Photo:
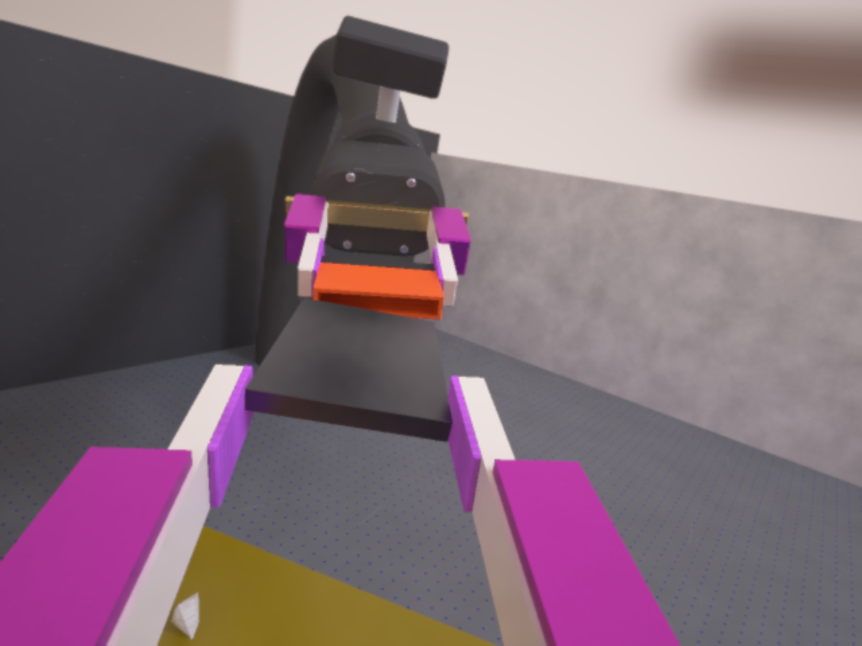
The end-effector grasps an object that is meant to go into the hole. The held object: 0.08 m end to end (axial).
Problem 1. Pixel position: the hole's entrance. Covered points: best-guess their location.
(378, 304)
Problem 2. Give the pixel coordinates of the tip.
(368, 316)
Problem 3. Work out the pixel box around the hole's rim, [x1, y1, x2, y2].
[317, 292, 439, 315]
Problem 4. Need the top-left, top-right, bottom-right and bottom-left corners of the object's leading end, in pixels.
(304, 297), (434, 321), (431, 335), (302, 312)
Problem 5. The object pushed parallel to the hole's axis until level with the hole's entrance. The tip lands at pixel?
(369, 292)
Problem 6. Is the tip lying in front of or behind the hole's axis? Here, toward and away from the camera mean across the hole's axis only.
in front
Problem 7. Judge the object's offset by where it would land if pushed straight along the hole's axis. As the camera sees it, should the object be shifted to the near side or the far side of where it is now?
the far side
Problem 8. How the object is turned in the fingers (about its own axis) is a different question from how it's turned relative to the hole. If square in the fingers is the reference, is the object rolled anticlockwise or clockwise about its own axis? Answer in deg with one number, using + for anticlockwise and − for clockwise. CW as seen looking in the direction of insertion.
-6
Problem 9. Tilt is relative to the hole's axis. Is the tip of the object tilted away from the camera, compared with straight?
Yes
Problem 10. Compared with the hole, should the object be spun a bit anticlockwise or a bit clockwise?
anticlockwise
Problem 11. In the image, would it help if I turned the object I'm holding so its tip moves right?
No
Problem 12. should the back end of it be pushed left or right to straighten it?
right
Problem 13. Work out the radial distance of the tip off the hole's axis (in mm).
6.4
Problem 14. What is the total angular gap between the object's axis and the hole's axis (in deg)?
7
